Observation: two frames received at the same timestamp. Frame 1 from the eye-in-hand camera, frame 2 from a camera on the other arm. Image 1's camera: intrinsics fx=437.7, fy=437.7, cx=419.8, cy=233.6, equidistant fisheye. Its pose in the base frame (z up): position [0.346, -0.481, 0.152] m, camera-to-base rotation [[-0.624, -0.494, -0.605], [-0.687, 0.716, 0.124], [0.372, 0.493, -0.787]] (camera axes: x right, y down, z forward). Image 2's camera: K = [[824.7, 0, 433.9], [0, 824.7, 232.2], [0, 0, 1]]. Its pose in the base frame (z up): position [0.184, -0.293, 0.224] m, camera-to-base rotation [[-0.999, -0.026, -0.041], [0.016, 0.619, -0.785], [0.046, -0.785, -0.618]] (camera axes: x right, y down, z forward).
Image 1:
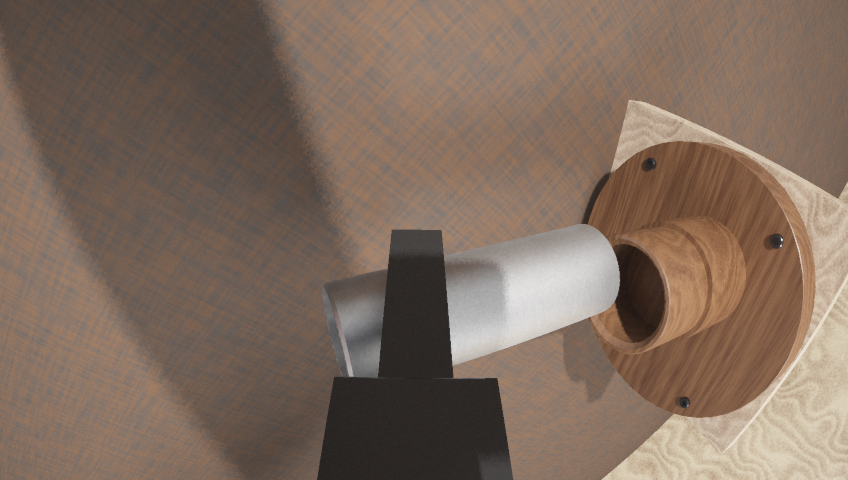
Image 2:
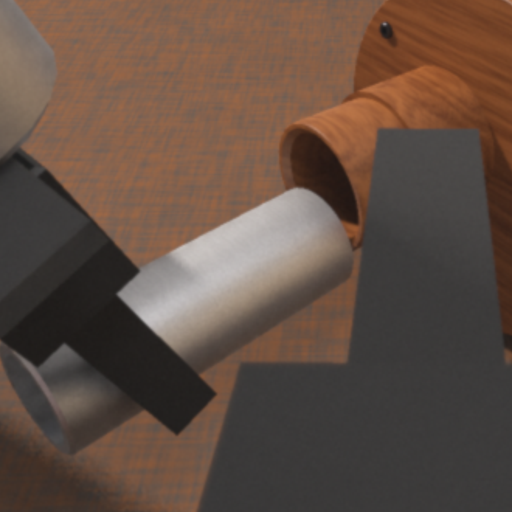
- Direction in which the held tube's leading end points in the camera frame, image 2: [0.67, -0.43, 0.61]
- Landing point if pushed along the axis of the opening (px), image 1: (590, 268)
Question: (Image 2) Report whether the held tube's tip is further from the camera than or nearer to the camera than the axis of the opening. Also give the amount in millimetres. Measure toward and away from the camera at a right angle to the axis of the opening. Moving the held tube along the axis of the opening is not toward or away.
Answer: 11.5 mm further
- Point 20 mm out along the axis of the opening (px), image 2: (262, 215)
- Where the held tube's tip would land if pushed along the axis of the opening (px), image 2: (321, 234)
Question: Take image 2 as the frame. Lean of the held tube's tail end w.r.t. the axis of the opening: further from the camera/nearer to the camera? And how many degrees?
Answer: 4° nearer
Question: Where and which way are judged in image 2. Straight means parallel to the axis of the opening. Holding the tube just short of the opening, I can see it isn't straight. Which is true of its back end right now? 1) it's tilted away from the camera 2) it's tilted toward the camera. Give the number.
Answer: 2
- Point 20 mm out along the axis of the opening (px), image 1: (579, 307)
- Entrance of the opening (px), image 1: (621, 295)
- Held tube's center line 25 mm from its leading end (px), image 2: (252, 273)
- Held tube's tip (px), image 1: (587, 268)
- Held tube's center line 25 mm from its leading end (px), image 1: (532, 286)
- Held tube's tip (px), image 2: (316, 236)
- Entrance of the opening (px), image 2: (318, 189)
